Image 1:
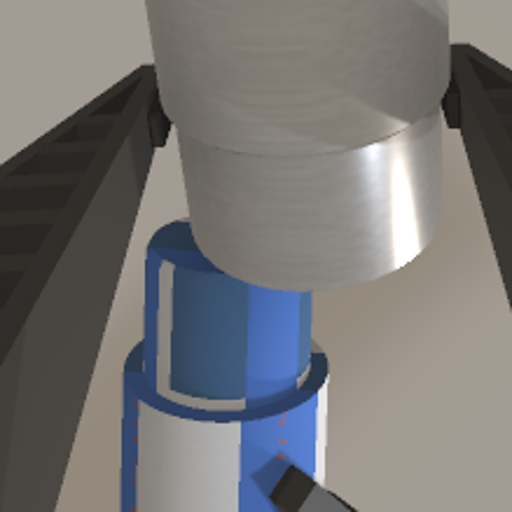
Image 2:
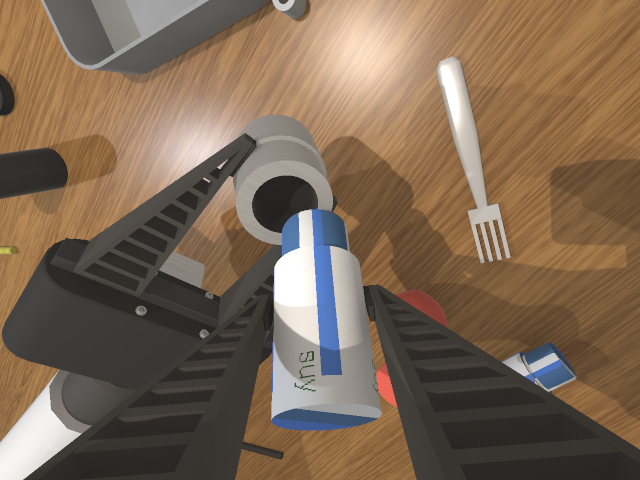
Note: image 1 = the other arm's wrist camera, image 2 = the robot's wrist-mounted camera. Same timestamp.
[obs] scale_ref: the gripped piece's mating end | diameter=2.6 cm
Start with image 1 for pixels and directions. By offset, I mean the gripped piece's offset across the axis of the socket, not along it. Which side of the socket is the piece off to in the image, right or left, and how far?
Left, 14 mm
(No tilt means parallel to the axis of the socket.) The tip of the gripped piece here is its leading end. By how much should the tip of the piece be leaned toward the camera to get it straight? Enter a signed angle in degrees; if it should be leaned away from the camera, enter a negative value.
16°
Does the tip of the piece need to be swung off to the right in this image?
No.
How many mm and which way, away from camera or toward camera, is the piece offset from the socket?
2 mm away from the camera.
